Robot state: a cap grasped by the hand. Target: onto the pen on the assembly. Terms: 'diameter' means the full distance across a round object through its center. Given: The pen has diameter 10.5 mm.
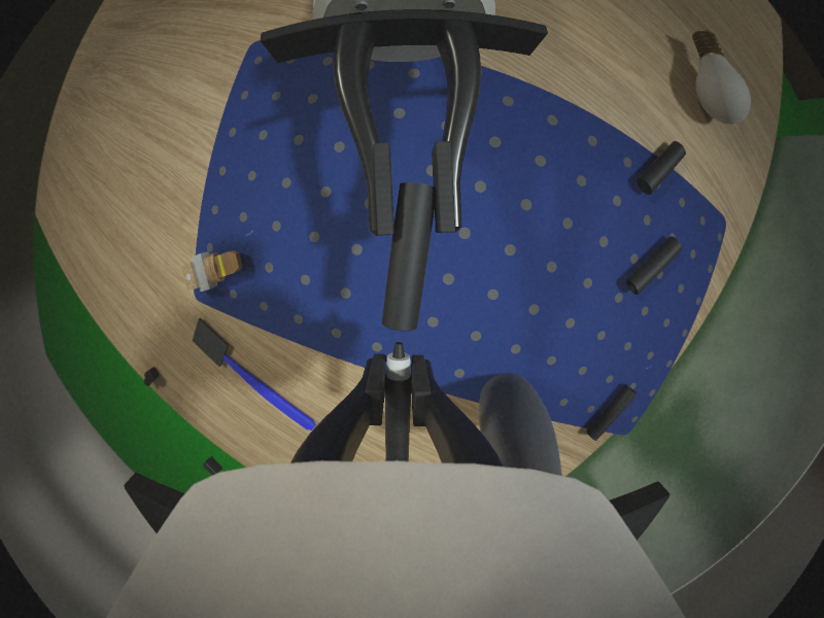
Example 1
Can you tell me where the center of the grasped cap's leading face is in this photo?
(399, 325)
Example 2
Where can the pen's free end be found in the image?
(399, 343)
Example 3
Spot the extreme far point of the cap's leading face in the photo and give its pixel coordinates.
(399, 320)
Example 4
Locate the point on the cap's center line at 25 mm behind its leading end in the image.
(407, 263)
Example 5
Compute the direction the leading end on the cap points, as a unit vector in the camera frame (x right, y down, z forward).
[-0.14, 0.96, 0.23]
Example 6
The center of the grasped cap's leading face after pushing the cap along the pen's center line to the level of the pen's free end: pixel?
(399, 343)
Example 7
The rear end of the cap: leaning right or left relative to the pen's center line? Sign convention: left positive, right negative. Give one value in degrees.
-6
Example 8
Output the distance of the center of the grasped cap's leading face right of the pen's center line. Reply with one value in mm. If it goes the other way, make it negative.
0
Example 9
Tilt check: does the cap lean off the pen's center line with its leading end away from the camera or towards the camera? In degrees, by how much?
0 degrees
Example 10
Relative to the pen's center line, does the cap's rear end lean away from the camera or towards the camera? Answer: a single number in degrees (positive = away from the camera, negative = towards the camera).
0
